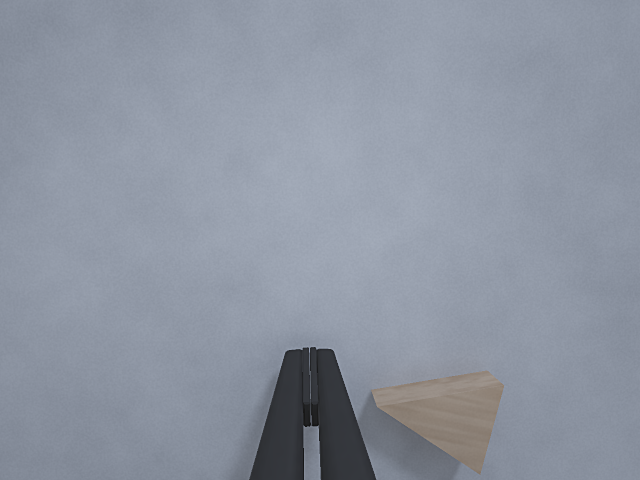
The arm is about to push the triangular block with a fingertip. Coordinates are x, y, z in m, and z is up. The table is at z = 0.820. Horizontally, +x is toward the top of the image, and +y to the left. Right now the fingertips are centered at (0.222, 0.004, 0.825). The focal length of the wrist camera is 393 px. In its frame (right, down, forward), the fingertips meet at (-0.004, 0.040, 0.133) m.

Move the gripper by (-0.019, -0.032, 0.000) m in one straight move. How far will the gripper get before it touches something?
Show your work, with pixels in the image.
Path of the gripper's tip: (309, 358) to (402, 411)
Height above the table: 0.005 m to 0.005 m
After 0.014 m, a finger hits the triangular block at (377, 406).
Answer: About 0.014 m
